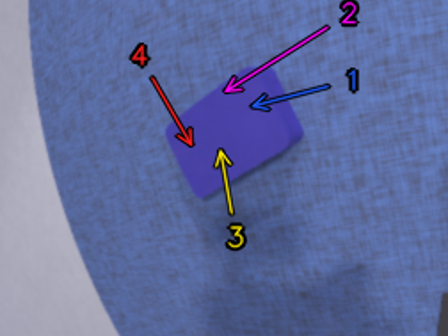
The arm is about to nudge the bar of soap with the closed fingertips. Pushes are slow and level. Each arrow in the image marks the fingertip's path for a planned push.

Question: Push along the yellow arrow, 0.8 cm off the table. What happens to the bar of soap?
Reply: It slides, and turns clockwise by about 25° (seen from above).
